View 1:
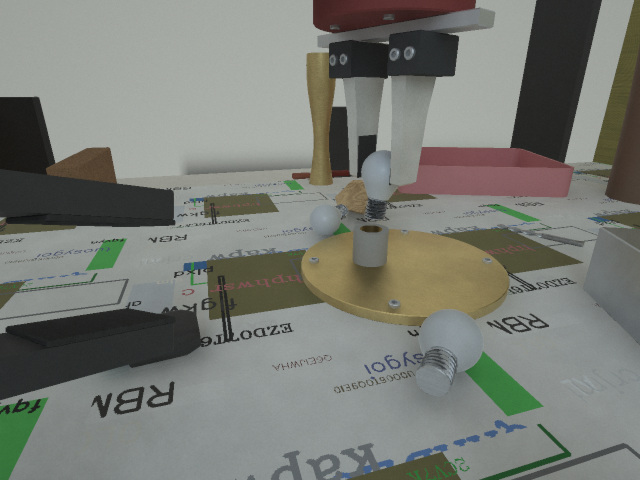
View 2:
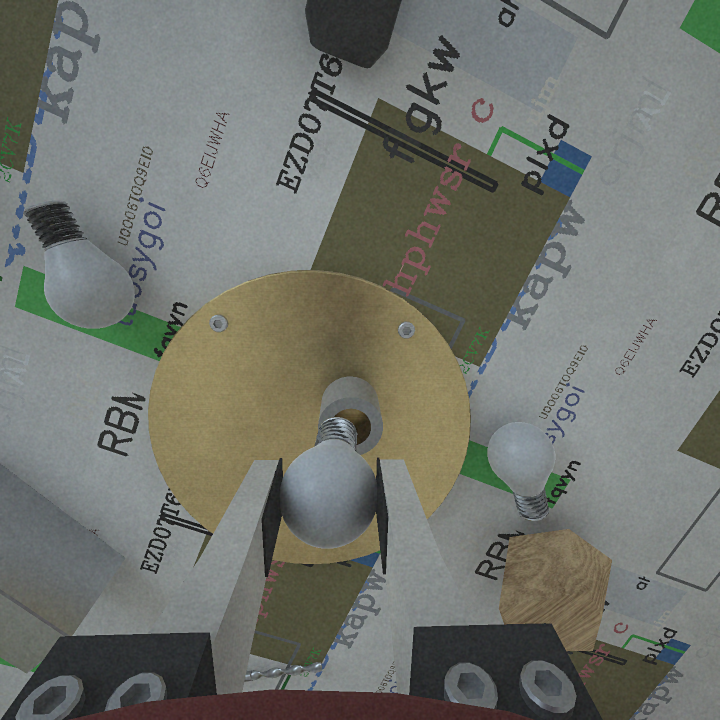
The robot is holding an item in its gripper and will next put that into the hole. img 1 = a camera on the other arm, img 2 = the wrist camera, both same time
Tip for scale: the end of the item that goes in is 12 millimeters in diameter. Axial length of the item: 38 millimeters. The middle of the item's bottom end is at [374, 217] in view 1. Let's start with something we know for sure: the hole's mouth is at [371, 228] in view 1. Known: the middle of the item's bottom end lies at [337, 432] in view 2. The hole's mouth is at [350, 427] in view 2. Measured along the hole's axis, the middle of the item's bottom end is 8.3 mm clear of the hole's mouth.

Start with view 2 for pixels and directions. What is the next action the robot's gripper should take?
Tilt the item's rear end 3 deg to the right and 7 deg nearer to the camera, pivoting on its leading end. Move the item 4.0 mm to the right and 2.3 mm further from the camera. Then push it straight in.

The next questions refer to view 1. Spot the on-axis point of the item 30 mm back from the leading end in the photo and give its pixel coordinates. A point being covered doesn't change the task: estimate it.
[384, 165]

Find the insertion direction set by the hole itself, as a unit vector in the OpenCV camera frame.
[0.00, 0.93, 0.36]

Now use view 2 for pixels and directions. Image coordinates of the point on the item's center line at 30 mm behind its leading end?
[327, 505]

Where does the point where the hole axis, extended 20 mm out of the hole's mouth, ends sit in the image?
[351, 459]

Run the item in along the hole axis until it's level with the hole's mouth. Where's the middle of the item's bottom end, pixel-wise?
[338, 421]

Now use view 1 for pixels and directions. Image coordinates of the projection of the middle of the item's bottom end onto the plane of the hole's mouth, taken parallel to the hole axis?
[373, 231]

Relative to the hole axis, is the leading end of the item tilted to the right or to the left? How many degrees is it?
Left, 7 deg

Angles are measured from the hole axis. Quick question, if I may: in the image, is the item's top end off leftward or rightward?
It is off 7° rightward.

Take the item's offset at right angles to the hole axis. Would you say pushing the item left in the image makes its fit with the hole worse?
No
